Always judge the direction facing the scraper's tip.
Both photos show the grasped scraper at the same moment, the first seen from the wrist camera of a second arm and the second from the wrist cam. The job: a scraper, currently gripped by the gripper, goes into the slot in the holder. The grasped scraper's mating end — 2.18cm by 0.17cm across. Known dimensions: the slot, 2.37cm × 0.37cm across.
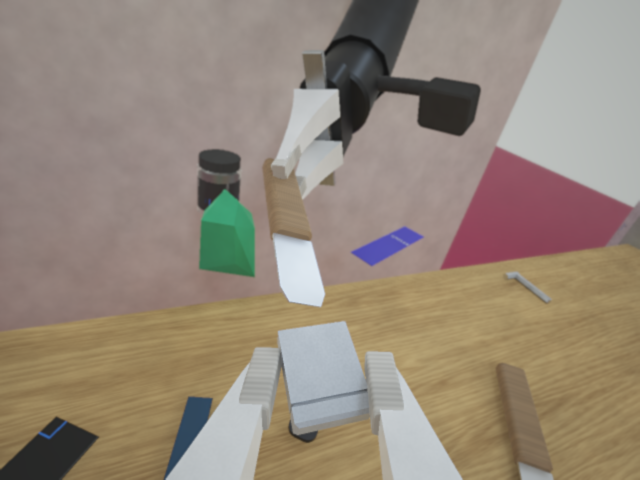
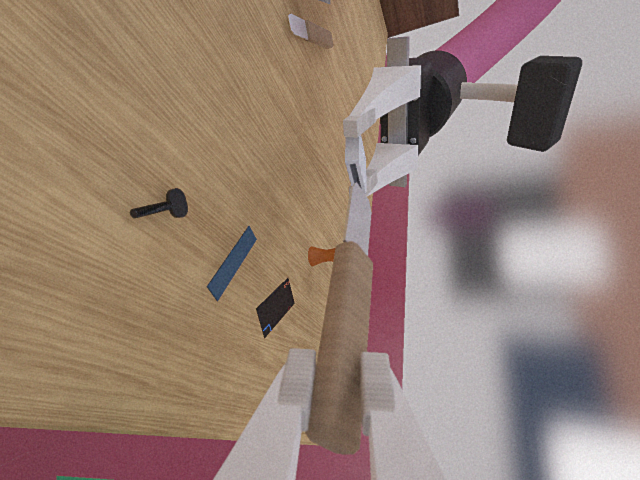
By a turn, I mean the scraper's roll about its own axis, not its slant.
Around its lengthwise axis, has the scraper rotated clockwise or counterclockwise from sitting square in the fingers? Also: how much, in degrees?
32° clockwise
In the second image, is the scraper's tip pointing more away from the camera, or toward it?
Away
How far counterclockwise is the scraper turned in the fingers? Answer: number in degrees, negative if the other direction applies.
-32
